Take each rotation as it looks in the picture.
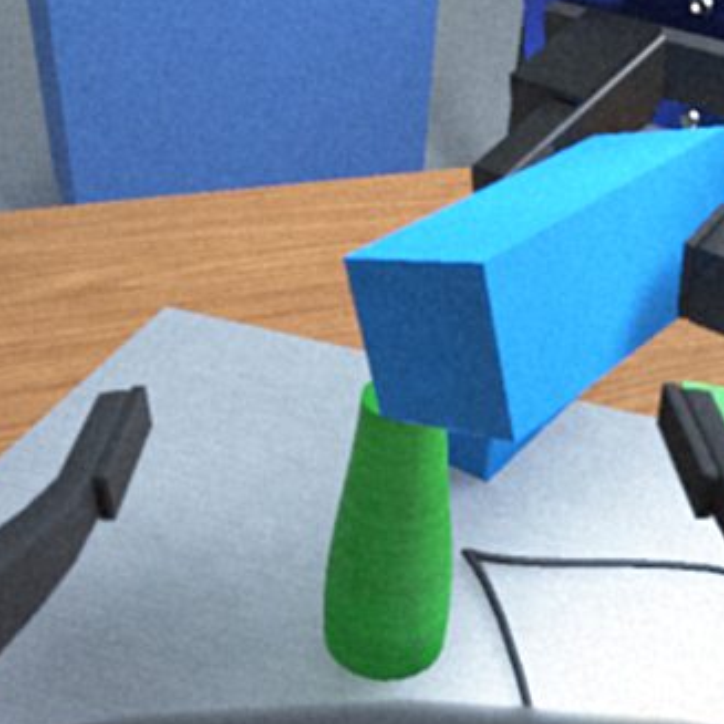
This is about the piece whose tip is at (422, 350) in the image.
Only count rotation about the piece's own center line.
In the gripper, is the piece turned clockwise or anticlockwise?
anticlockwise

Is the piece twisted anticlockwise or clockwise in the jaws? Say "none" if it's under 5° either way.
anticlockwise

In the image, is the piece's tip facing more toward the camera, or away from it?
toward
